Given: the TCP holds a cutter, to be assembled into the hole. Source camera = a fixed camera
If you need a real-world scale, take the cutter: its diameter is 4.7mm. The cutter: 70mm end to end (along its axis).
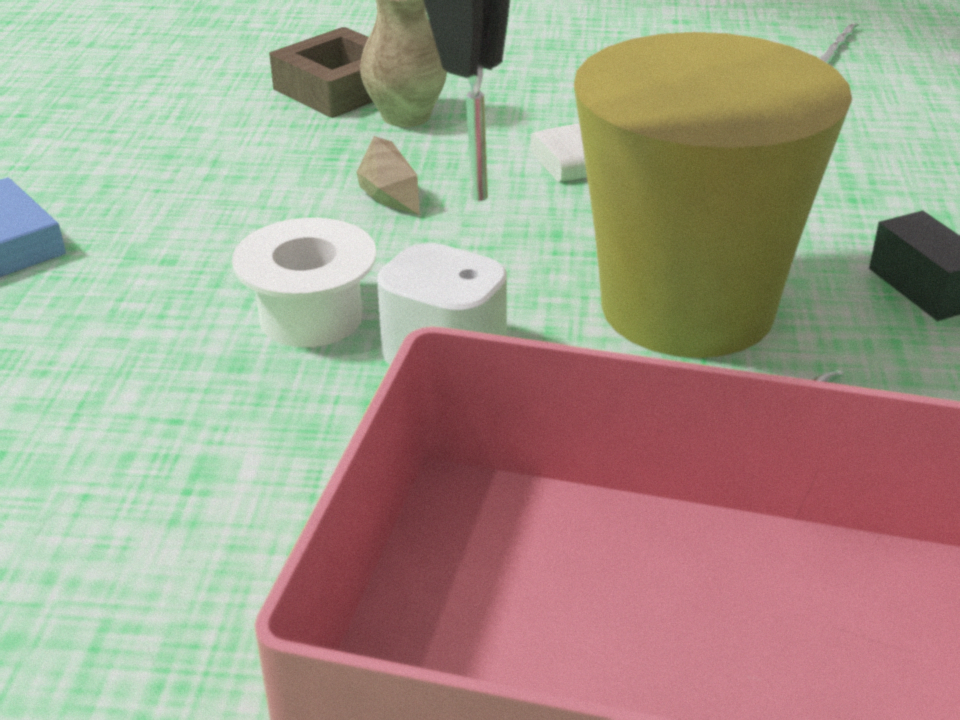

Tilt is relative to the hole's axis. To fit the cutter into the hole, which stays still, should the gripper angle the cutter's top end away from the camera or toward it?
Angle the top end 2 degrees away from the camera.
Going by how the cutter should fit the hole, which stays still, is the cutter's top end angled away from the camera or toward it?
The top end is angled 2 degrees toward the camera.
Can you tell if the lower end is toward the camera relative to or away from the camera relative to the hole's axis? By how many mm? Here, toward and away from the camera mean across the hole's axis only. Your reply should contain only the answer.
Toward, 11.9 mm
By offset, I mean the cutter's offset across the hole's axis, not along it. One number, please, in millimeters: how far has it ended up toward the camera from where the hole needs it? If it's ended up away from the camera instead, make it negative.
+11.9 mm
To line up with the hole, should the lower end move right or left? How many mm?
Left, 3.4 mm
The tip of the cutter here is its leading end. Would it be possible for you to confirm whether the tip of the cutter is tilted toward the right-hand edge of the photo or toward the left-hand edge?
It is tilted toward the right-hand edge.
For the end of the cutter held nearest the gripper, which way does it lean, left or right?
left
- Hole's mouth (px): [468, 274]
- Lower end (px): [479, 198]
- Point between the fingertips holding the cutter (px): [472, 70]
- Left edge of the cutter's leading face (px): [472, 198]
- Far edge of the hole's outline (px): [468, 268]
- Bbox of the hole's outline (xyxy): [458, 268, 478, 279]
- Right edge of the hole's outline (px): [478, 274]
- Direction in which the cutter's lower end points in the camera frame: [0.04, 0.79, 0.62]
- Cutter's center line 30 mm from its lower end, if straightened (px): [478, 96]
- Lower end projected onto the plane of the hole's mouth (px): [480, 296]
